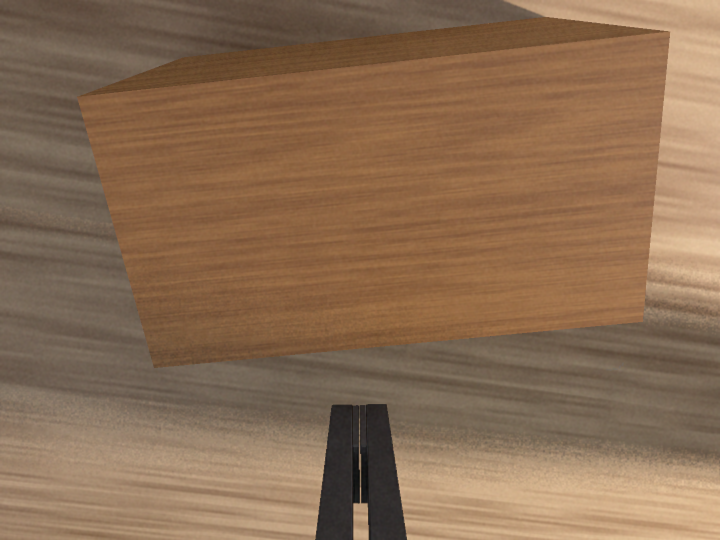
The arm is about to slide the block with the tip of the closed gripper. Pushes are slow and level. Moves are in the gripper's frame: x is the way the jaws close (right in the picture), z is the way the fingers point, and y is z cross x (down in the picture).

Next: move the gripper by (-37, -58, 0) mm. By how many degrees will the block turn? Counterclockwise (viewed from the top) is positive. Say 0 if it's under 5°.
-31

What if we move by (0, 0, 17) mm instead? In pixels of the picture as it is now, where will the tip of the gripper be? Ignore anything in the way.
(359, 395)

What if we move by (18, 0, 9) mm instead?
(423, 412)

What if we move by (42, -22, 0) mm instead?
(518, 362)

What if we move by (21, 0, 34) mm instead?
(422, 363)

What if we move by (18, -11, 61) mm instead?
(406, 296)

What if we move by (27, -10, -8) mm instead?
(465, 421)

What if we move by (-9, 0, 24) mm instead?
(330, 382)
